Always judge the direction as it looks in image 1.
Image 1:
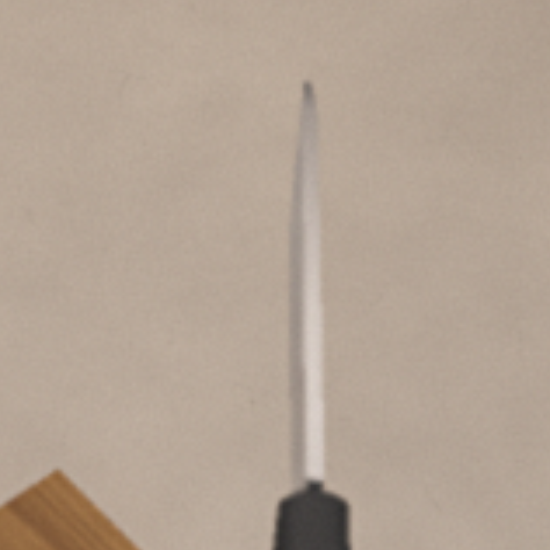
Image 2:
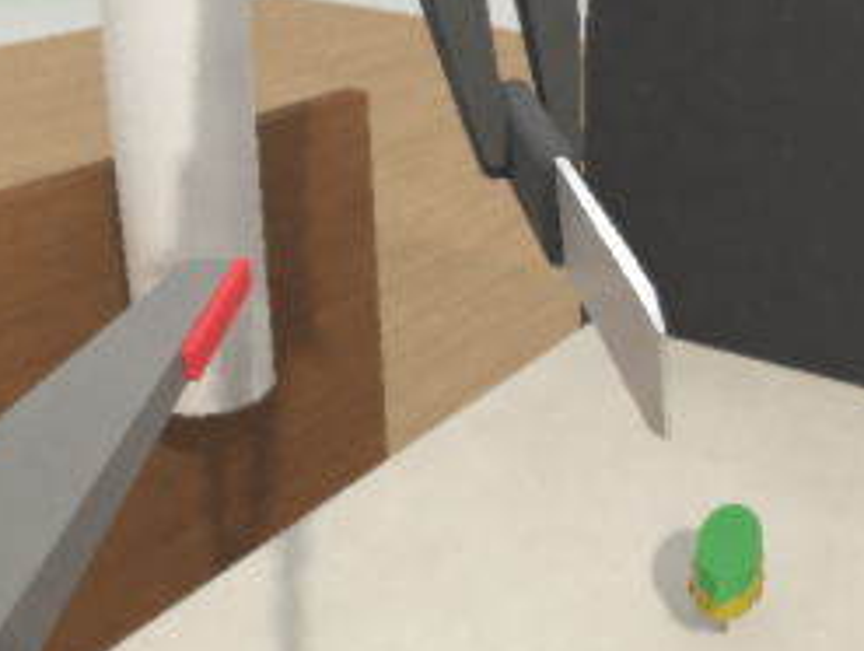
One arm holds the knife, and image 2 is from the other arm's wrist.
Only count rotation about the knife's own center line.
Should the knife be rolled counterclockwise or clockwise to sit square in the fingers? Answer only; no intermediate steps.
counterclockwise
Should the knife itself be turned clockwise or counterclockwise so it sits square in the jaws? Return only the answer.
counterclockwise
